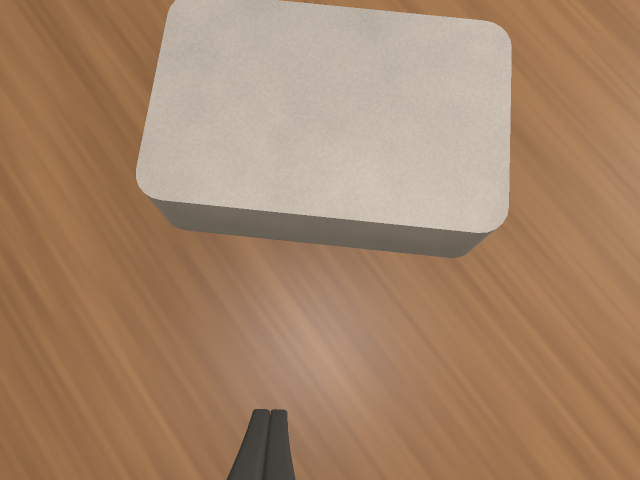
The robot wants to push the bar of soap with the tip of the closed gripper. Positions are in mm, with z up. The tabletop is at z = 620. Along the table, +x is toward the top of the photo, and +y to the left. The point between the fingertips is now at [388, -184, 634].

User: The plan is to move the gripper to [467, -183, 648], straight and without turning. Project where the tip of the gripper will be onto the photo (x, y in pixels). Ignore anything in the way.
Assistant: [268, 91]

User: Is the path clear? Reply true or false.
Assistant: false
